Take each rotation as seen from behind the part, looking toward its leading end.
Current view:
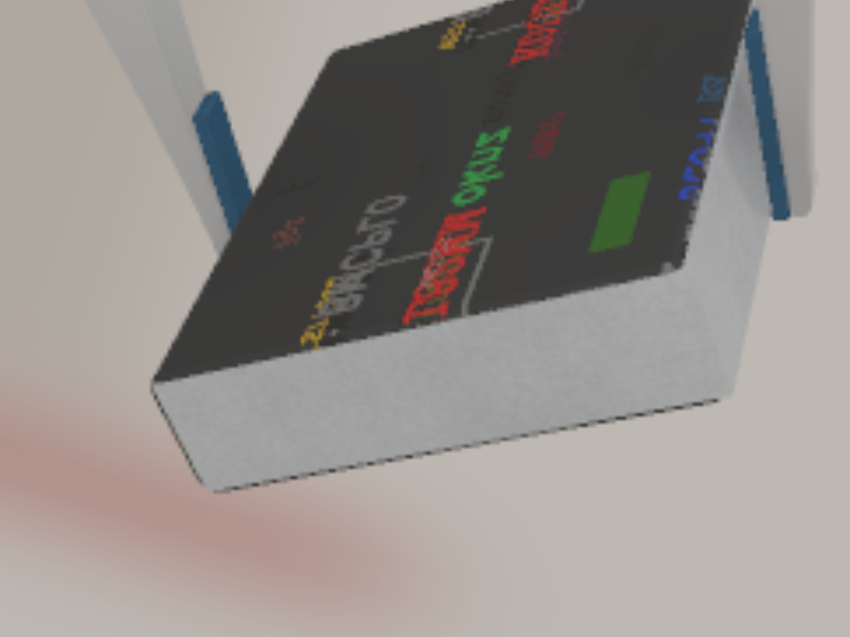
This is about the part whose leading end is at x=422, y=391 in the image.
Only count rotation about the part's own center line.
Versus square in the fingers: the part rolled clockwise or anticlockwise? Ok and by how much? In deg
clockwise, 7°
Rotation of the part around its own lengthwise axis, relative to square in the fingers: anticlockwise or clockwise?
clockwise
